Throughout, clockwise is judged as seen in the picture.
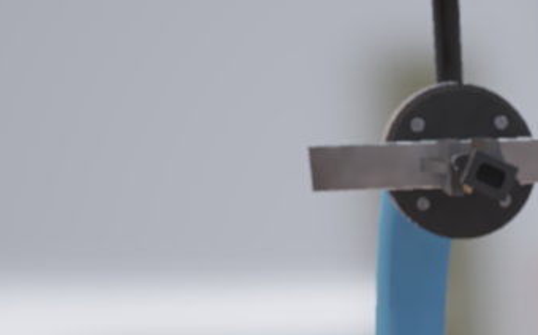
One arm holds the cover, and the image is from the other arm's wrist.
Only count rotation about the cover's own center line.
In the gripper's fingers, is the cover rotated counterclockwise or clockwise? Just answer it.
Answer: clockwise
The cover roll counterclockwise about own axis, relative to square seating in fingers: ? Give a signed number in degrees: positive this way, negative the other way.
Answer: -26.3
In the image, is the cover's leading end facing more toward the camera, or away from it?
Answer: toward
